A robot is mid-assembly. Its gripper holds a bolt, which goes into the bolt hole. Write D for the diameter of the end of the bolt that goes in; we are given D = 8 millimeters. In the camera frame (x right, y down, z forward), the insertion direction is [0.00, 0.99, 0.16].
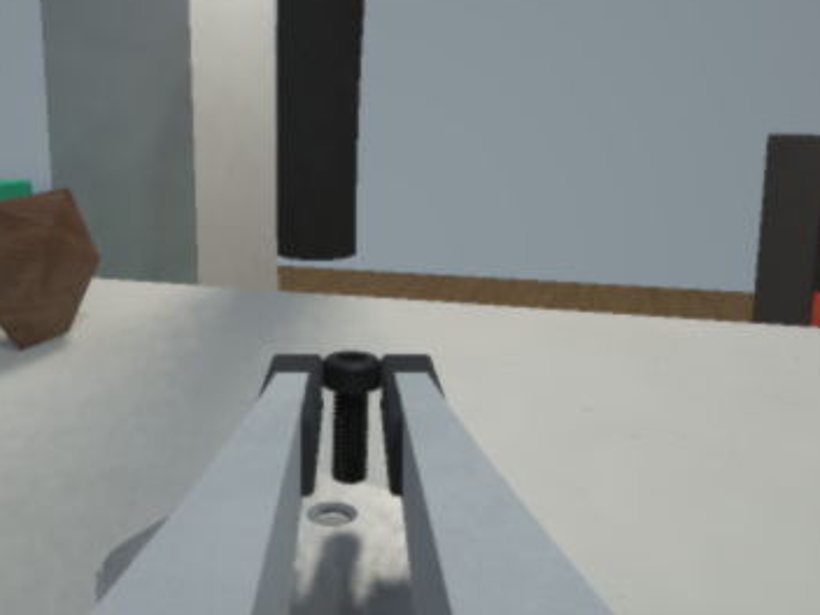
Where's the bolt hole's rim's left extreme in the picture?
(313, 513)

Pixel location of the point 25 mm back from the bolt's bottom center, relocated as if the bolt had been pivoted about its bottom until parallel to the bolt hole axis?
(349, 365)

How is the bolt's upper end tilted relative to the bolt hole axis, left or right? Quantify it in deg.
right, 1.3 deg

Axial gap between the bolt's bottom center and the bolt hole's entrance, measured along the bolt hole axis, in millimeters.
9 mm

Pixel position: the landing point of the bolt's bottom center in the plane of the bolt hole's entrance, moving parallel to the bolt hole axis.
(349, 516)

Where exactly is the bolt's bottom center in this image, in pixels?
(349, 477)

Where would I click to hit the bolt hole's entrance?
(331, 513)

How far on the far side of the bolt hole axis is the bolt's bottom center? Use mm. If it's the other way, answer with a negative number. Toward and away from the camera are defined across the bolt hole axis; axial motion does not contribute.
-1

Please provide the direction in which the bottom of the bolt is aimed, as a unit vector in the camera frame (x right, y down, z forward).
[-0.02, 0.99, 0.15]

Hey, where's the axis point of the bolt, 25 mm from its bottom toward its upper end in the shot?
(351, 365)

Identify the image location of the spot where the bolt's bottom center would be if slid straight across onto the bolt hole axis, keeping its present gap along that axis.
(331, 474)

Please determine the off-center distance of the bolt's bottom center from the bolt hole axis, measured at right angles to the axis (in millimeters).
4 mm
